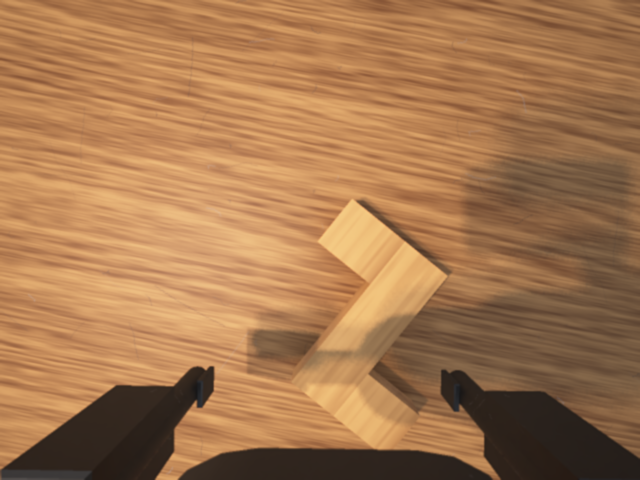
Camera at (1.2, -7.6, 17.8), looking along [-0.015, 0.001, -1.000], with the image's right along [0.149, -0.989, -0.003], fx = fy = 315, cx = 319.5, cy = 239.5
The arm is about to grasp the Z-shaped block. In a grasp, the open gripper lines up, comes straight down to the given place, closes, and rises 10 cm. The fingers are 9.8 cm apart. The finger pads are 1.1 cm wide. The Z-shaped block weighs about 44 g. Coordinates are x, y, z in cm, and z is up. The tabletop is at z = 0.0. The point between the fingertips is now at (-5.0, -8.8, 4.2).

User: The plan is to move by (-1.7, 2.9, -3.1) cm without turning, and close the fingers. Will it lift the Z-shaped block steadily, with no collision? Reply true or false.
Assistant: false

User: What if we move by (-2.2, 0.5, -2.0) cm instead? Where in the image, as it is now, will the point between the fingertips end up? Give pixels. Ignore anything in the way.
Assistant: (310, 403)

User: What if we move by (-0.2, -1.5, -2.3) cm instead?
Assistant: (355, 366)

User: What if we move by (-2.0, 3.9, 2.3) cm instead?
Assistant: (214, 447)

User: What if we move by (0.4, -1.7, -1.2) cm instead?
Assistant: (363, 364)

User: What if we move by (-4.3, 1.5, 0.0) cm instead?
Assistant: (277, 471)

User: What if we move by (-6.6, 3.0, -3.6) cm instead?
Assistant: (254, 459)
